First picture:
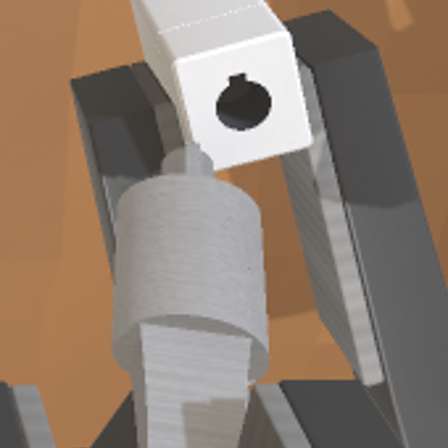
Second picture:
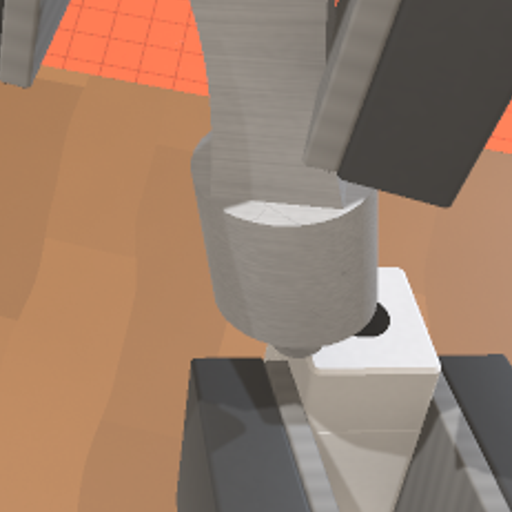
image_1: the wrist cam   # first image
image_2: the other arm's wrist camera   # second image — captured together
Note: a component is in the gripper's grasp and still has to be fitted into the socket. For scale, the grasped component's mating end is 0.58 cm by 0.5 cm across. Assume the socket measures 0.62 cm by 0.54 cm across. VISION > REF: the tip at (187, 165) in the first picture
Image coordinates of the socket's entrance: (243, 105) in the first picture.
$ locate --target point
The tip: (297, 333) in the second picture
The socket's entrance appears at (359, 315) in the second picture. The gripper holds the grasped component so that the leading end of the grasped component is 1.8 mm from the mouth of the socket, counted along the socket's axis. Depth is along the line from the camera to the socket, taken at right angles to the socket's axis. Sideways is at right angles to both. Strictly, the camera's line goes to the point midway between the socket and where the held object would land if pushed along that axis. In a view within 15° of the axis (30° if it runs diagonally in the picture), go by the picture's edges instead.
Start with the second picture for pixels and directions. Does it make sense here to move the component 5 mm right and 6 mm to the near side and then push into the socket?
No. That move goes the wrong way. Swing the component's rear end 8° right and 18° to the far side, pivoting on its tip. Twist it 19° counterclockwise, as seen from its rear end. Move the component 5 mm right and 6 mm to the far side. Then guide it straight in.
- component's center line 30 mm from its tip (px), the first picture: (189, 402)
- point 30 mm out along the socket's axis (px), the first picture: (336, 254)
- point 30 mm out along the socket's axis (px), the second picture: (434, 35)
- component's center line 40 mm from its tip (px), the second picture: (269, 23)
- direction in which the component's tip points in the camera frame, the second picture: [0.23, 0.60, 0.77]
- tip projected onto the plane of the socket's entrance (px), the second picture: (294, 348)
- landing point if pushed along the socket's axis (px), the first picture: (183, 157)
